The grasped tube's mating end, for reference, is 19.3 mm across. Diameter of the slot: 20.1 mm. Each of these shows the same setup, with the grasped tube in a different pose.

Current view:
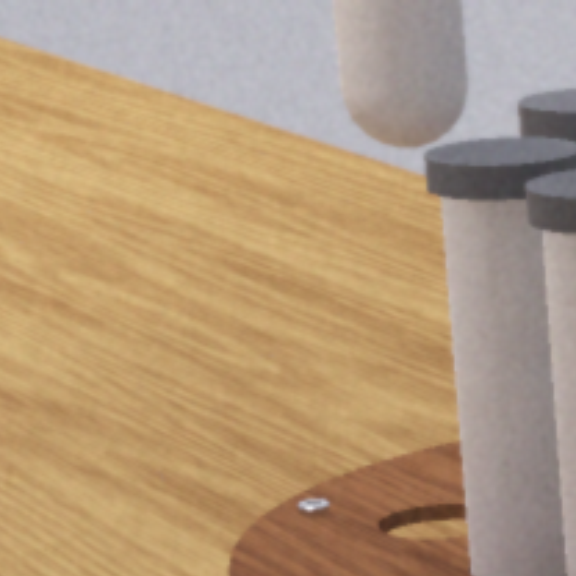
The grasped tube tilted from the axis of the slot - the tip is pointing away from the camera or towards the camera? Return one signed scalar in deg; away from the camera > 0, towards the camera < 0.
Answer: 0
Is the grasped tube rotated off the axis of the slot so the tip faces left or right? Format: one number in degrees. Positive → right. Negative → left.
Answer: 0
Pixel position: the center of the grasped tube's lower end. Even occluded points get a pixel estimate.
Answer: (409, 146)
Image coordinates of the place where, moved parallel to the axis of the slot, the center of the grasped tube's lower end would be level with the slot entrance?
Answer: (441, 521)
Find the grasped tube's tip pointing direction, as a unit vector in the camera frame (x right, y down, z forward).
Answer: [0.02, 0.94, 0.35]

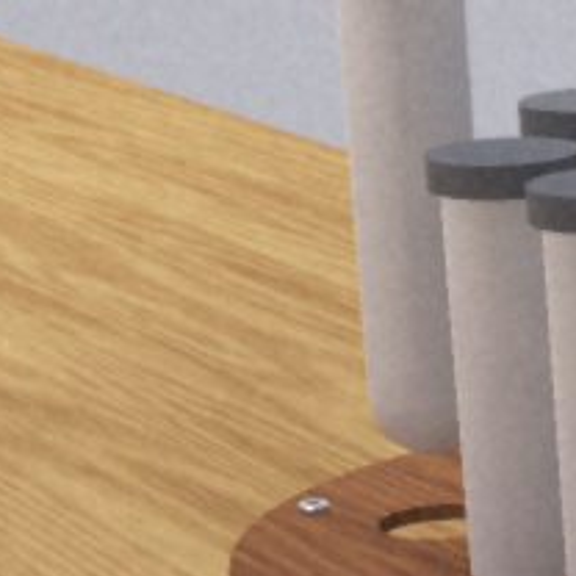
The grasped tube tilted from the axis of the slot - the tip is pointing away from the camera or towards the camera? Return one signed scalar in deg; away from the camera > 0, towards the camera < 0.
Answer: 0
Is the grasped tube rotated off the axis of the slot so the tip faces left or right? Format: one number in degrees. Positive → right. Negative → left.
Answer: 0
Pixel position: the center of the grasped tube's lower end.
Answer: (435, 451)
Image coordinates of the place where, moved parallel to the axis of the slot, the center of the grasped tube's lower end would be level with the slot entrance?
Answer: (440, 520)
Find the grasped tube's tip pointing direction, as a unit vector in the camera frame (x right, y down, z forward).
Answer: [0.01, 0.94, 0.35]

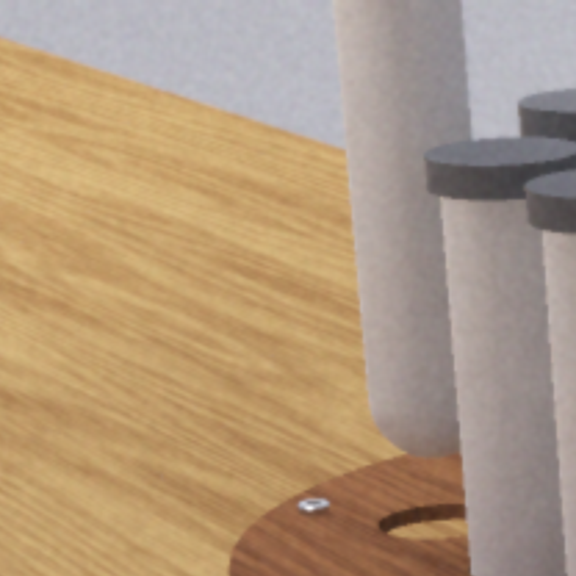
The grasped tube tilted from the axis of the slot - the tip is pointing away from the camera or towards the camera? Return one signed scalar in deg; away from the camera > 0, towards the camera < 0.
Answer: 0
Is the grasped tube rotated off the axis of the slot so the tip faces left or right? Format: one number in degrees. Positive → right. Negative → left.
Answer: 0
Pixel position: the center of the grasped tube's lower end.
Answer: (435, 455)
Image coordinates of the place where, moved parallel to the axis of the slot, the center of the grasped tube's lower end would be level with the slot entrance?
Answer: (440, 521)
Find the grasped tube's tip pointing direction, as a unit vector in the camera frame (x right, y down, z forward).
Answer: [0.02, 0.94, 0.35]

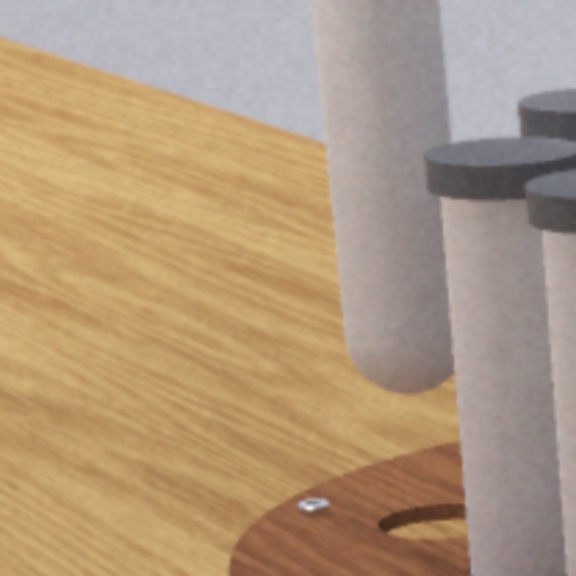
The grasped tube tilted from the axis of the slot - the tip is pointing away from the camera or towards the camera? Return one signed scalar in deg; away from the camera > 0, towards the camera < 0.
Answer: 0
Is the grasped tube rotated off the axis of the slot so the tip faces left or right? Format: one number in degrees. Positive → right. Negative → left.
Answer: 0
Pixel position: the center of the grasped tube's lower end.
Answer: (412, 391)
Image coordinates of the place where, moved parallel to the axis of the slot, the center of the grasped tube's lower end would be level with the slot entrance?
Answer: (423, 513)
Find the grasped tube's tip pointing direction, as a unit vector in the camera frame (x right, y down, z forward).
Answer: [0.03, 0.94, 0.34]

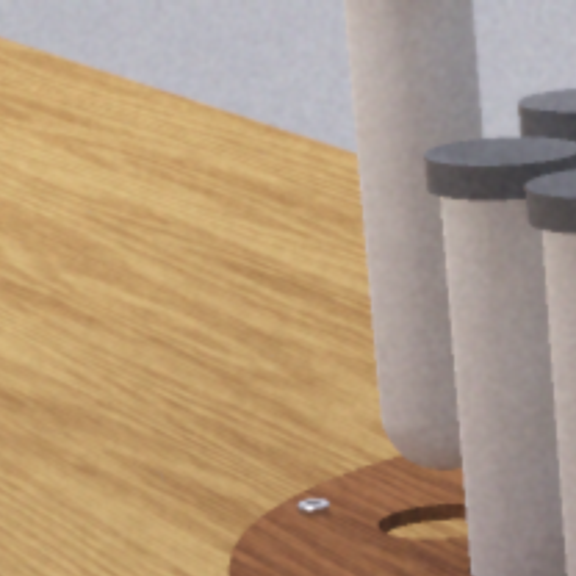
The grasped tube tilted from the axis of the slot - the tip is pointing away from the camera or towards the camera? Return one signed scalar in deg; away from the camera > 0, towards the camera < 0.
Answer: 0
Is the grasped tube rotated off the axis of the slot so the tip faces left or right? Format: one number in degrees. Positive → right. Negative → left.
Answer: 0
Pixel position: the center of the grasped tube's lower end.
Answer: (447, 467)
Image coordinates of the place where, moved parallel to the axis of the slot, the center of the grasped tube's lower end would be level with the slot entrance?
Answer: (451, 521)
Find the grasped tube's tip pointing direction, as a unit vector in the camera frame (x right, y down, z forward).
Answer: [0.02, 0.94, 0.35]

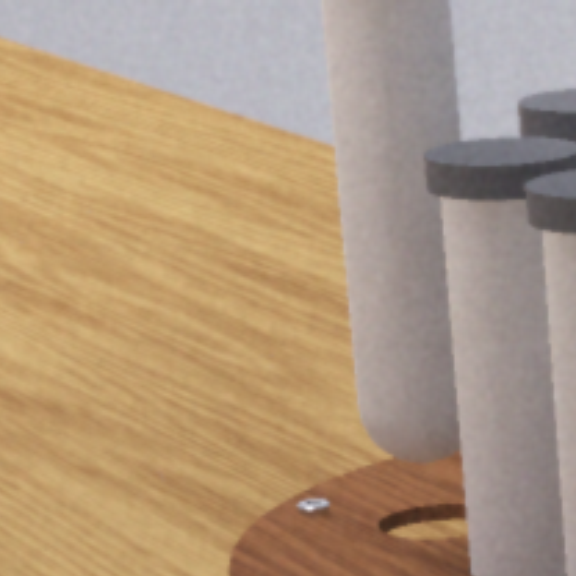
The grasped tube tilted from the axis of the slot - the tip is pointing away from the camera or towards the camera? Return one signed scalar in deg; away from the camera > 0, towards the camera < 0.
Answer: 0
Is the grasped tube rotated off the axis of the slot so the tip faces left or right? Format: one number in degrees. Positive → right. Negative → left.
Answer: 0
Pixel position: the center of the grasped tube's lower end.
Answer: (425, 460)
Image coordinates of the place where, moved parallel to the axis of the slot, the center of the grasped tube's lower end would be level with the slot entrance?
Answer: (430, 521)
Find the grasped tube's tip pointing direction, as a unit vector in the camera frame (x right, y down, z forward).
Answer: [0.02, 0.94, 0.35]

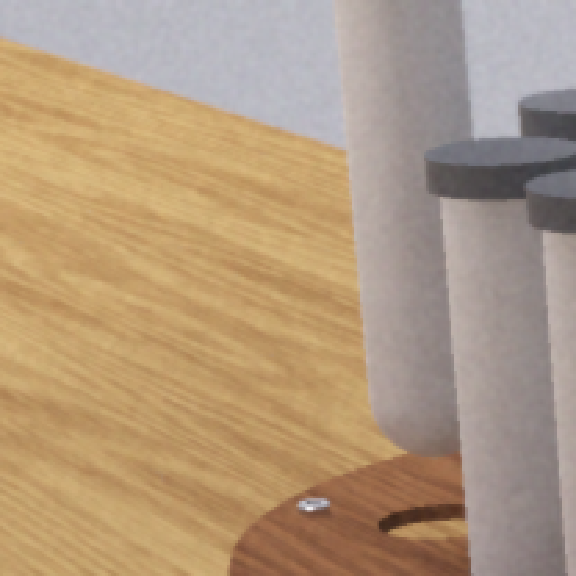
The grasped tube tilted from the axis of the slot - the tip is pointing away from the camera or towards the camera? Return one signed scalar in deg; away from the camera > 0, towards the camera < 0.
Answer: 0
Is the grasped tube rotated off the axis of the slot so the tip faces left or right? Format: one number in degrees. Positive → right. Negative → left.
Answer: 0
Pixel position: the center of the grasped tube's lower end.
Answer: (436, 454)
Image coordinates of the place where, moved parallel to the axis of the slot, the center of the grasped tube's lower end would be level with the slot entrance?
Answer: (441, 520)
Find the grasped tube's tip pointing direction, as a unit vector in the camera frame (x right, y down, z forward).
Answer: [0.02, 0.94, 0.35]

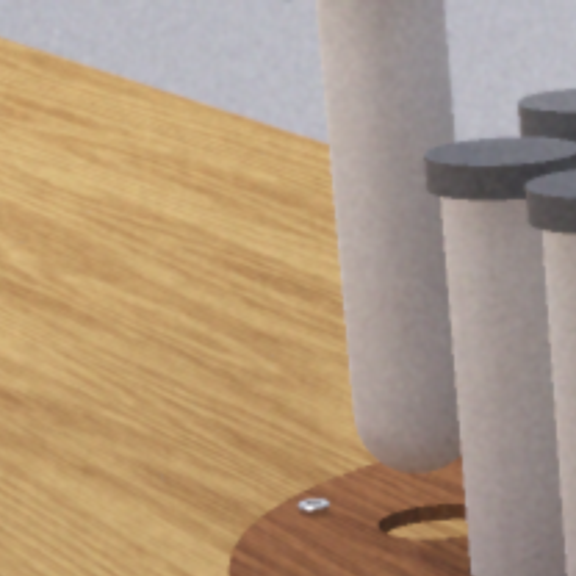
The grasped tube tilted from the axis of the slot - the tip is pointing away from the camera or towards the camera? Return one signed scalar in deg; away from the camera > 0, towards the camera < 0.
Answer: 0
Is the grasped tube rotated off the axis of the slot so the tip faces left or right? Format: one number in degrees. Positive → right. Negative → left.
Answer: 0
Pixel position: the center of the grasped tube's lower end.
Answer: (420, 470)
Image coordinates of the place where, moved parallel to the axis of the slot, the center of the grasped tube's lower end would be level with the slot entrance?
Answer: (424, 518)
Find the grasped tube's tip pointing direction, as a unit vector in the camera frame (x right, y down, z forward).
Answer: [0.02, 0.94, 0.35]
